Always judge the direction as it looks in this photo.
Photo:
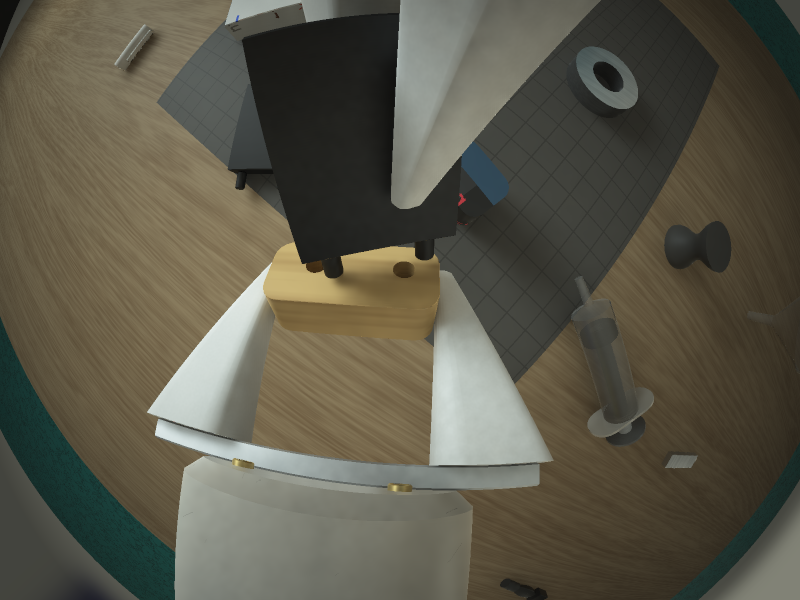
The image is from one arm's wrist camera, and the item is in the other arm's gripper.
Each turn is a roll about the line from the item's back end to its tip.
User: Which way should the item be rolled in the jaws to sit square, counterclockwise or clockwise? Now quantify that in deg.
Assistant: 24° counterclockwise
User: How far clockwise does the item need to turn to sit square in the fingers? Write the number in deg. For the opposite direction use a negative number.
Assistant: -24
